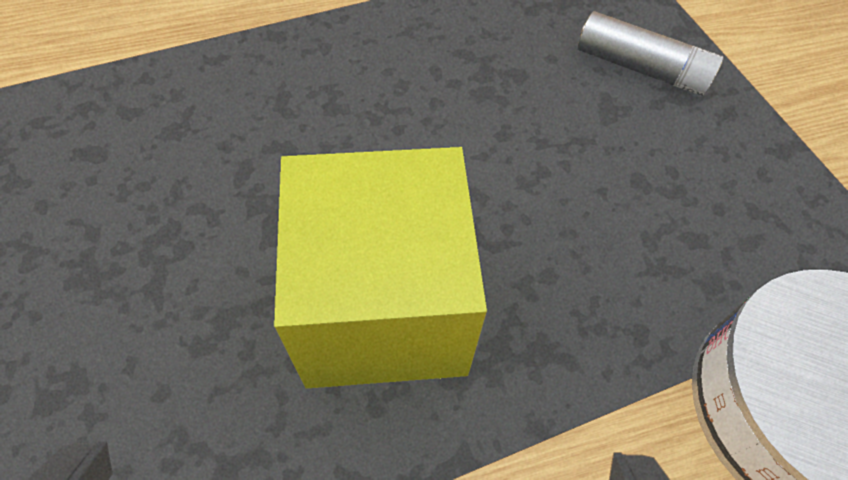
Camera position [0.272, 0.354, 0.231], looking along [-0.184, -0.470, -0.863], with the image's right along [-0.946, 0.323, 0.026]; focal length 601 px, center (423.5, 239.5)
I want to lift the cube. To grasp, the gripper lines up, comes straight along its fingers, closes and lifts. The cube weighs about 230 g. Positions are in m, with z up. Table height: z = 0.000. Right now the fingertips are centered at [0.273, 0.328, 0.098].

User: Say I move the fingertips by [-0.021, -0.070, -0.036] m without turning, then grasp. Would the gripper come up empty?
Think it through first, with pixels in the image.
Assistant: Open fingertips: [209, 240] and [533, 249]
Their height above the table: 0.062 m
Way in: clear.
The fingers overlap it by 0.007 m from their tips.
Width at the pads: 0.064 m
Once gripped, the pads press on it about 5° from head-on.
Weight: about 230 g
Center of mass: [380, 273]
The pads can hold that.
Answer: No
